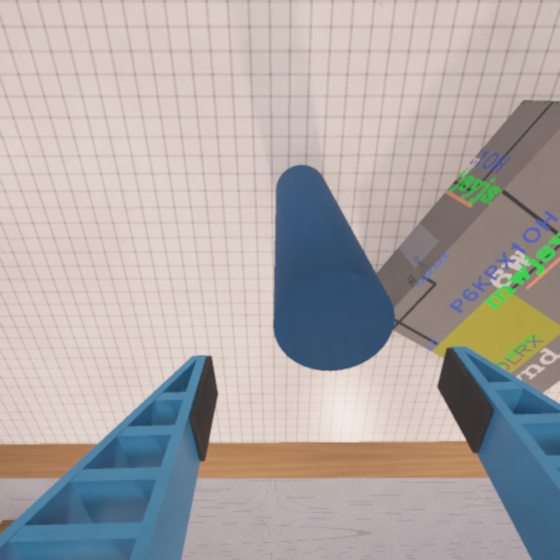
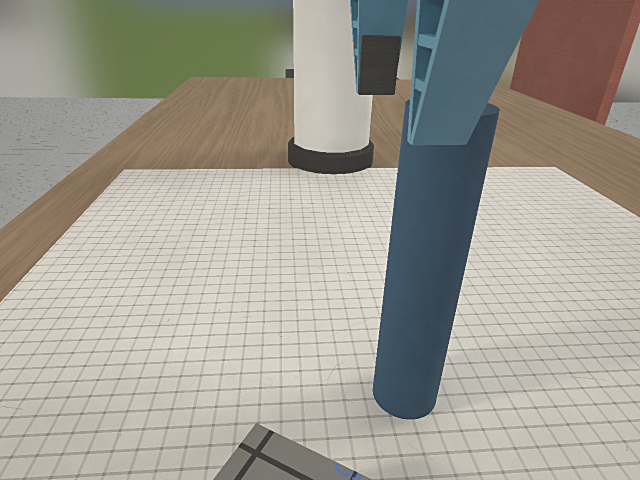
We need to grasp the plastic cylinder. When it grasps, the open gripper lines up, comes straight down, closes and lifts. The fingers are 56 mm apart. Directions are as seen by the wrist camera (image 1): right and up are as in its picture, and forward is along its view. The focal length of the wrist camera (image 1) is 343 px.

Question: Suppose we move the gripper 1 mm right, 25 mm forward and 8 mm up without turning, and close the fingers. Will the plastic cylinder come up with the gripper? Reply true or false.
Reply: false
